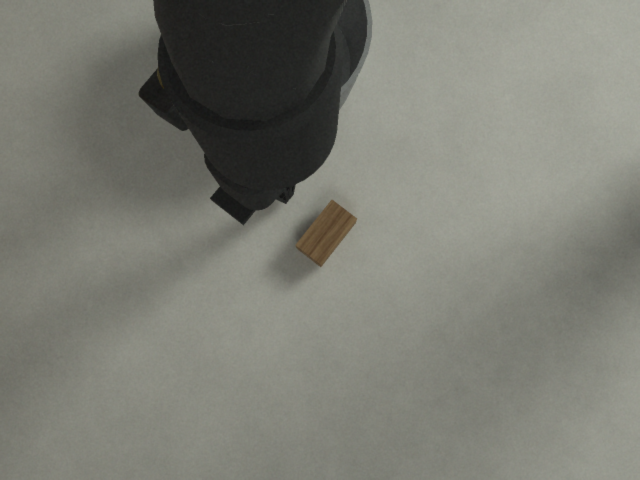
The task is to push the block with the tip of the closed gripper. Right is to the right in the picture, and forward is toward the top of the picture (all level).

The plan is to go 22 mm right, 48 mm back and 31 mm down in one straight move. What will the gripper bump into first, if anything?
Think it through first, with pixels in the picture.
Path of the gripper's tip: (286, 196) to (314, 264)
Height above the table: 6 mm to -25 mm
After 13 mm, a finger hits the table at (296, 213).
Answer: The table
